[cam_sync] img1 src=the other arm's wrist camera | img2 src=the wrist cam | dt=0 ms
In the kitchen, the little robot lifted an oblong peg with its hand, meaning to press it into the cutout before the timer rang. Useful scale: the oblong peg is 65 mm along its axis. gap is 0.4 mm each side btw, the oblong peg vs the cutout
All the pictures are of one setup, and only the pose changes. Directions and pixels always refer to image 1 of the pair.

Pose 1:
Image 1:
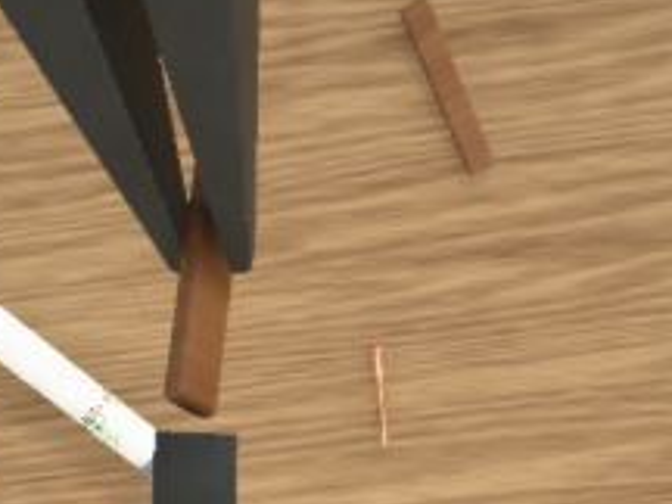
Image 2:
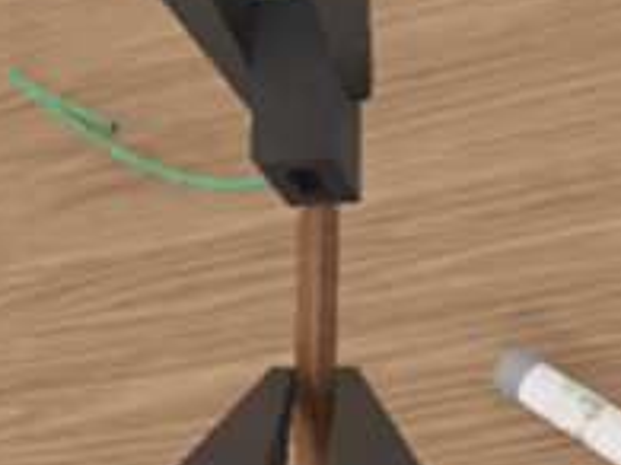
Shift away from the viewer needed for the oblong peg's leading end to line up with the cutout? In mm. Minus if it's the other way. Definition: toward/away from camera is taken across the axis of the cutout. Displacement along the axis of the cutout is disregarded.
0.7
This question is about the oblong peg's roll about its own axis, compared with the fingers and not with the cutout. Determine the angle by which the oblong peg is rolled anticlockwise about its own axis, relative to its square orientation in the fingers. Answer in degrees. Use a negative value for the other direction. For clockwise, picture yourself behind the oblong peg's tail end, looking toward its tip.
-21
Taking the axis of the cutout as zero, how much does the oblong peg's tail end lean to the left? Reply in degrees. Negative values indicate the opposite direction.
-5
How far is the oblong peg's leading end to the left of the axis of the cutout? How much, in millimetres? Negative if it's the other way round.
1.6
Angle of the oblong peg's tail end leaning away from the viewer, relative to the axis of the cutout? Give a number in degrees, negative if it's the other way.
13
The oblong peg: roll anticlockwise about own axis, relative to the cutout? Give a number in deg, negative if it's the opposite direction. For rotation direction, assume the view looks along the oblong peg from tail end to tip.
-33
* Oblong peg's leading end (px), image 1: (189, 408)
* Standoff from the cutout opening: 3.9 mm

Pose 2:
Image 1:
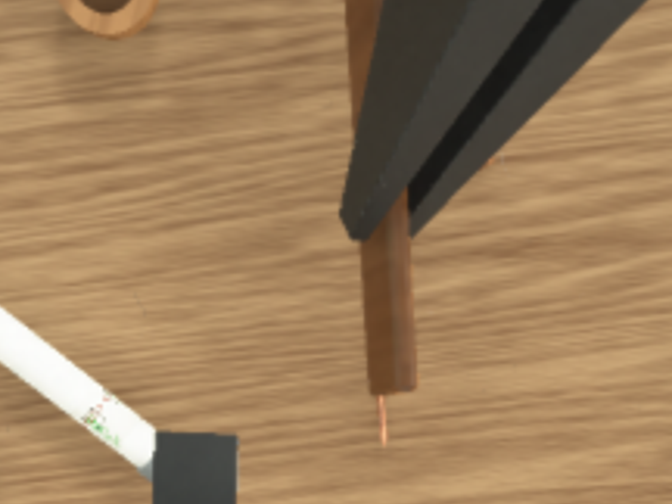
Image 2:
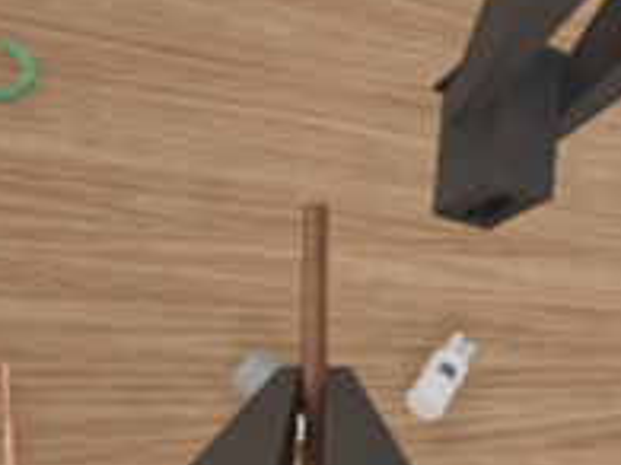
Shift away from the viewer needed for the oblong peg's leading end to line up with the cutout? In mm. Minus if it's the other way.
-4.2
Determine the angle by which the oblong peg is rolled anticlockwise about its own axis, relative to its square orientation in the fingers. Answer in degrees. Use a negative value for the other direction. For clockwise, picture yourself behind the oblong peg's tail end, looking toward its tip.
-2
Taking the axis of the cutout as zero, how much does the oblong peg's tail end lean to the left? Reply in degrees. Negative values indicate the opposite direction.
6
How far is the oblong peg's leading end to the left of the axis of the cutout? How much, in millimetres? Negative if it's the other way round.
-29.8
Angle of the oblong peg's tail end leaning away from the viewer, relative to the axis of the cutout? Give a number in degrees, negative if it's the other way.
-1
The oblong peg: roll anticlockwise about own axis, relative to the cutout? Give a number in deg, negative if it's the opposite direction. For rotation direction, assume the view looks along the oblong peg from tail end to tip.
21
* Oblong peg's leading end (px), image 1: (392, 394)
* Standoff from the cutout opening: 7.5 mm

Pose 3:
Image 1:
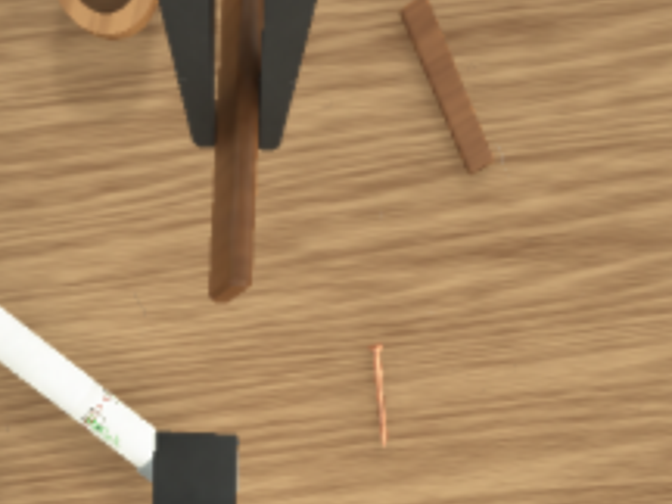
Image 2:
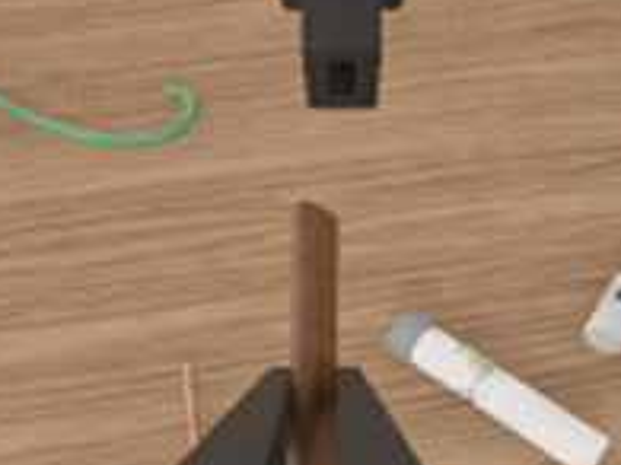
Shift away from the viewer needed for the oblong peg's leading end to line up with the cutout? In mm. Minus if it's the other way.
1.3
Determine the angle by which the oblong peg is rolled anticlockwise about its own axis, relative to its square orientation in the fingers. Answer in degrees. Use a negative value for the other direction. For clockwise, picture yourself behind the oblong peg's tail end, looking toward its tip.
23
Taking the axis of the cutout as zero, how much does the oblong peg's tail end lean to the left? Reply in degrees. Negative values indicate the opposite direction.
-1
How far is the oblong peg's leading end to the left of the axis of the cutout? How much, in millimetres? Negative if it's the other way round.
-3.8
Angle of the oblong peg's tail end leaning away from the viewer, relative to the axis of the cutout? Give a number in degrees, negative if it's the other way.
6
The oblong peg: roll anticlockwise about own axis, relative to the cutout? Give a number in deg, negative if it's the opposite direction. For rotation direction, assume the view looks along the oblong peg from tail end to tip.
23
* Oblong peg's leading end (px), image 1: (229, 295)
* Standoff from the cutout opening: 21.3 mm

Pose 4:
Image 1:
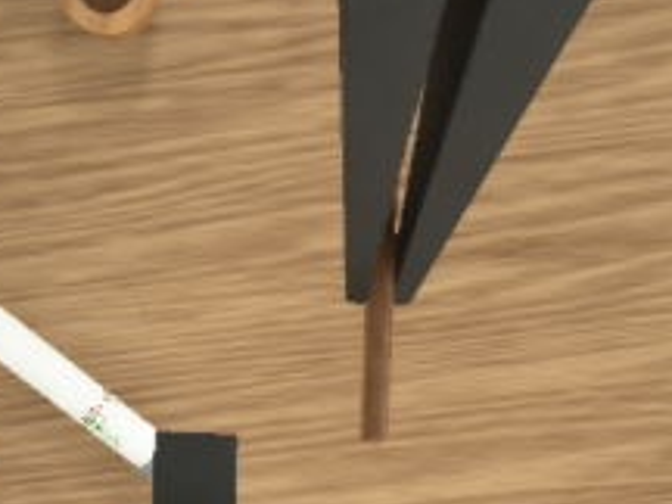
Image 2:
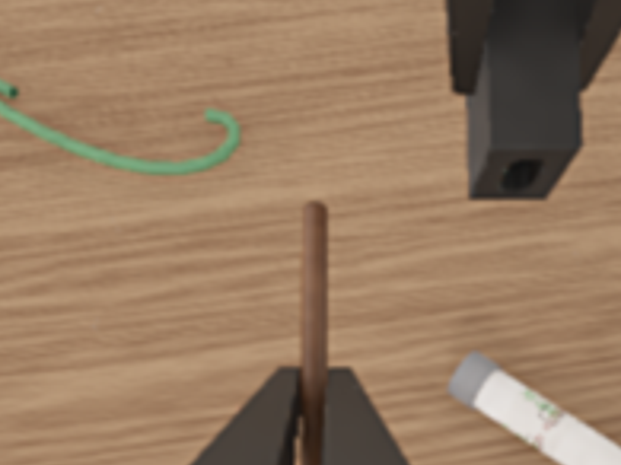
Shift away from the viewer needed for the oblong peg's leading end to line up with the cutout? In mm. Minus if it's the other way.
-15.5
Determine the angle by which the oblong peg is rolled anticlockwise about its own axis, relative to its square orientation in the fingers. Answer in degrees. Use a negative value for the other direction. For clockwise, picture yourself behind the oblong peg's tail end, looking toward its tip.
-2
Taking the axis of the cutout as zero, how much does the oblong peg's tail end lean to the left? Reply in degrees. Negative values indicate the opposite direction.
0
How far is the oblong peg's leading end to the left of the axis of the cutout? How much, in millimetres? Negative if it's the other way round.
-28.3
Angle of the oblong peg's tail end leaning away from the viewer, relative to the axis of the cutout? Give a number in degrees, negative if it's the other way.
0
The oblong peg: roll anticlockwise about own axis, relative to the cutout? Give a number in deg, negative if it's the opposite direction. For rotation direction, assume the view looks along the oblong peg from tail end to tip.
-2
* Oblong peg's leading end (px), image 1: (373, 443)
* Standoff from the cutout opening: 0.2 mm

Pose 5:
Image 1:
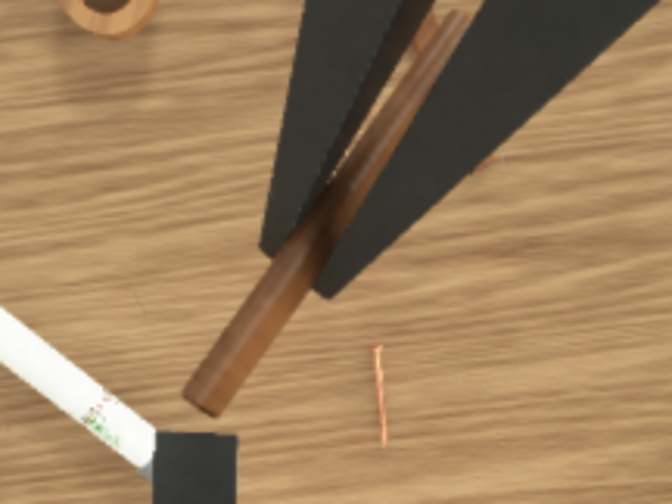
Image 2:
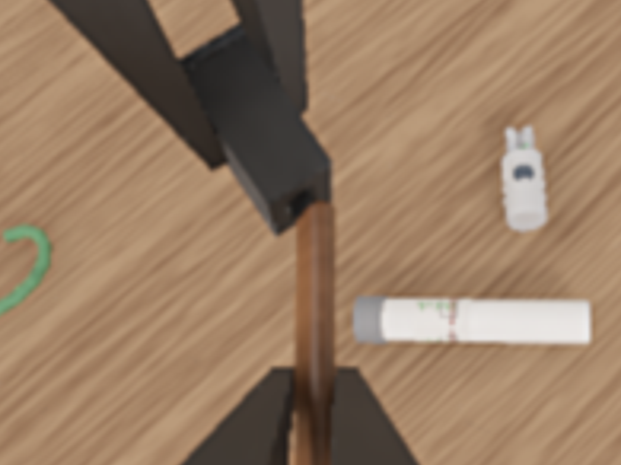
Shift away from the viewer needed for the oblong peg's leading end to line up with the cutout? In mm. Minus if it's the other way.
5.4
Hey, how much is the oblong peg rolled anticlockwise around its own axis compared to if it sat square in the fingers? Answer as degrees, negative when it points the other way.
-19
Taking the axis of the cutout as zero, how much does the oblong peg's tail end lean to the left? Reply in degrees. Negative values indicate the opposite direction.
-34
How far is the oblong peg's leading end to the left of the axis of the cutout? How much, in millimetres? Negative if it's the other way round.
0.4
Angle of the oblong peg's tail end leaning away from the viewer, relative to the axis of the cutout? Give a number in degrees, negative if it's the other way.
-6
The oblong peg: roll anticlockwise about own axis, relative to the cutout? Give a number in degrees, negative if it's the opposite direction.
-19
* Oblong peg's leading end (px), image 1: (197, 408)
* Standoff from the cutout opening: 3.7 mm

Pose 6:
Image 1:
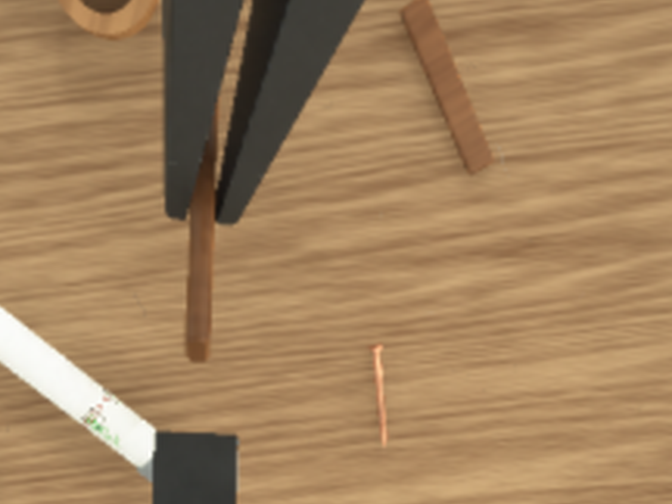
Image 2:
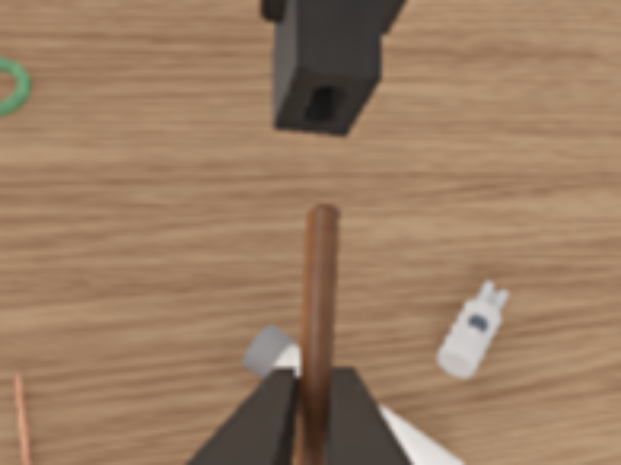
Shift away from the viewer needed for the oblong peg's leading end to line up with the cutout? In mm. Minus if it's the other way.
-5.1
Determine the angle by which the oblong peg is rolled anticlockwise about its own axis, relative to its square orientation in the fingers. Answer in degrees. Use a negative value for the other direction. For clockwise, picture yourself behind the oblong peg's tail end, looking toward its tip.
-11
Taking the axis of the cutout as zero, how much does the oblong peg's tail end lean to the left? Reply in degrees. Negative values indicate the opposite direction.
0
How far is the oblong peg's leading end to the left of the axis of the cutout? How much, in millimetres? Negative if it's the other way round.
0.8
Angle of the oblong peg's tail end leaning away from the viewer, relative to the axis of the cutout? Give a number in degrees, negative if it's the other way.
12
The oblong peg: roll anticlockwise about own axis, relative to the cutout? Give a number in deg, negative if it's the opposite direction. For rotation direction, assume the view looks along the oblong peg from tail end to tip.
3
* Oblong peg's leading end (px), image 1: (197, 352)
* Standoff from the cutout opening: 13.3 mm
